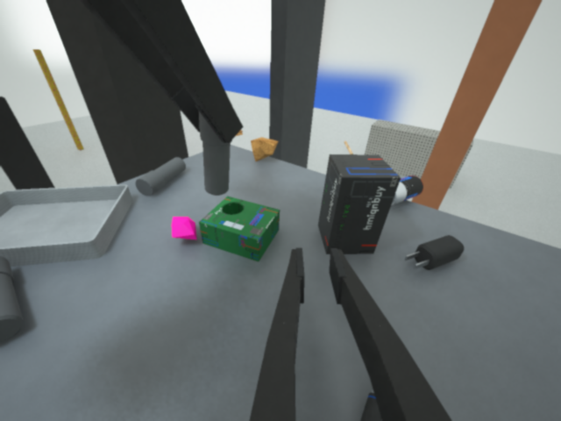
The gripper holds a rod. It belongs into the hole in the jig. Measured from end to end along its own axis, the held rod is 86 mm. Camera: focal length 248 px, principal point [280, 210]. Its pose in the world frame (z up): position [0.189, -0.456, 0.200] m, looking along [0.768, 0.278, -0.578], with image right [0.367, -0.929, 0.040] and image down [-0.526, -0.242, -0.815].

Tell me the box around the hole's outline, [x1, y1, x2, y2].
[221, 202, 243, 214]
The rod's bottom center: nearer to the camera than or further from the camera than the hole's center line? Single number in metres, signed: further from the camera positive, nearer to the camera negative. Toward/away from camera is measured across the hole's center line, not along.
-0.0090
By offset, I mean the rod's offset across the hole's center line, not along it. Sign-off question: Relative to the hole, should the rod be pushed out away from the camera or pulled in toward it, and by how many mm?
Out away from the camera, 9.0 mm
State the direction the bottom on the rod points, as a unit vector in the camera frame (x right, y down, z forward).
[-0.17, 0.73, 0.66]
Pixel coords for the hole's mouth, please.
[232, 207]
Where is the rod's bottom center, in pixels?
[216, 189]
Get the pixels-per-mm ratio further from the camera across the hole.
0.5
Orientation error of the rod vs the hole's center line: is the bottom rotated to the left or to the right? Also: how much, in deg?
6° left
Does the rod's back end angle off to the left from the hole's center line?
No
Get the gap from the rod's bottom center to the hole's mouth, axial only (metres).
0.0320
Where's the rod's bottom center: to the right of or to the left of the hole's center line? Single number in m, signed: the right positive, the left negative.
-0.0151
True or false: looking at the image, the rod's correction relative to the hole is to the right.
True
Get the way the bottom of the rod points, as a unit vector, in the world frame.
[0.07, 0.16, -0.98]
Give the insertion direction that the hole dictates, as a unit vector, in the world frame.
[0.00, 0.00, -1.00]
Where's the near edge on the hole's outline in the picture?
[233, 214]
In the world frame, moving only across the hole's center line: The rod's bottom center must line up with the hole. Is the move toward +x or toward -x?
+x
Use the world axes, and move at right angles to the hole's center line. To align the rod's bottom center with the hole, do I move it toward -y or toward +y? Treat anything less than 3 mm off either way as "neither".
-y
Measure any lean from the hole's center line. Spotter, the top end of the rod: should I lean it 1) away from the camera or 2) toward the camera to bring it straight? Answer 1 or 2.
1
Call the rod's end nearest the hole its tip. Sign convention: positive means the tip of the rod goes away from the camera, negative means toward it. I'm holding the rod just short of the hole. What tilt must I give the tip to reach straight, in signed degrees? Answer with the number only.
-9
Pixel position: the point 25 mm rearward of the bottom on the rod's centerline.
[216, 169]
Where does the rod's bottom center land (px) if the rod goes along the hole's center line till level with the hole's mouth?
[219, 213]
